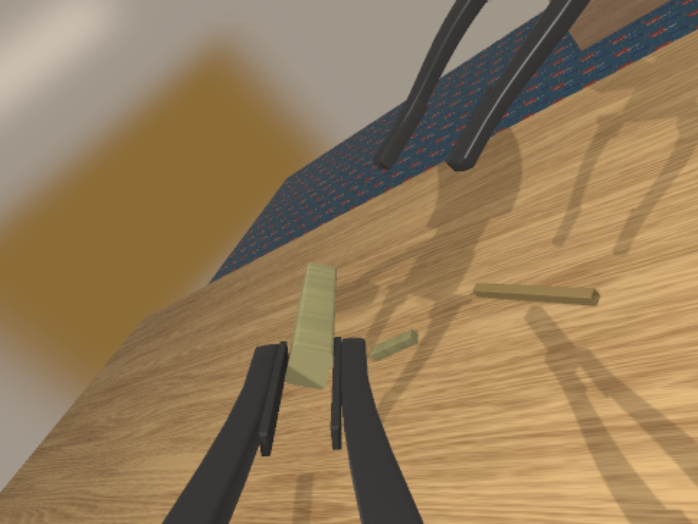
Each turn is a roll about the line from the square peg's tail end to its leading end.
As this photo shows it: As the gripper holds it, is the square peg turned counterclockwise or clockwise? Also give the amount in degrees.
clockwise, 18 deg

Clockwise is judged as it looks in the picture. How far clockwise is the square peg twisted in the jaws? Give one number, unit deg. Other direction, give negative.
18

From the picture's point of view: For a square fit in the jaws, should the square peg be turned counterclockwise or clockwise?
counterclockwise

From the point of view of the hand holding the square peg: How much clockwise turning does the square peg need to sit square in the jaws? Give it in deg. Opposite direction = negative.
-18
